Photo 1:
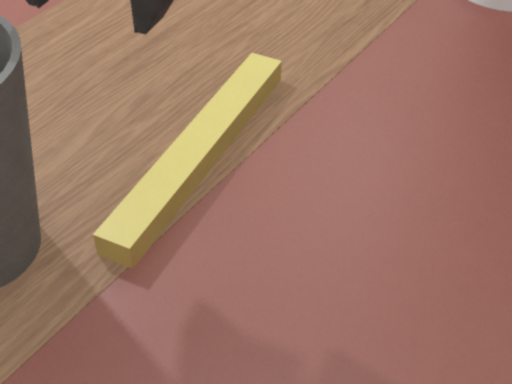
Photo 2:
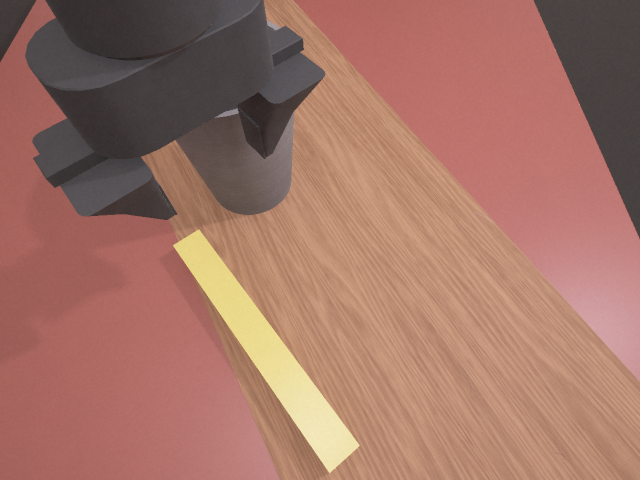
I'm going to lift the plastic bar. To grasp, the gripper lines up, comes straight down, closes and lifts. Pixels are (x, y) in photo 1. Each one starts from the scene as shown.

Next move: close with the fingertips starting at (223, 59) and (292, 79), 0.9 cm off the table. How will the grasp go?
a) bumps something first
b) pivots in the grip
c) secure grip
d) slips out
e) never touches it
c

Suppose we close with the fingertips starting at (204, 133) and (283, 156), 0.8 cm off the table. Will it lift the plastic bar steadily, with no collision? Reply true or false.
false

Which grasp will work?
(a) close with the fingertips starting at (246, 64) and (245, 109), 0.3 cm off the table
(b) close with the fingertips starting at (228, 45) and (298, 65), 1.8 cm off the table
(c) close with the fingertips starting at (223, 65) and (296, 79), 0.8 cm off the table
(c)

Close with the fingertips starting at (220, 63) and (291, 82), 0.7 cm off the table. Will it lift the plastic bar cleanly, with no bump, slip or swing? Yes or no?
Yes

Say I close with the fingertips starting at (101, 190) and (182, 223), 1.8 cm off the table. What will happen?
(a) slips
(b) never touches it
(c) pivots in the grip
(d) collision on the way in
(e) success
d
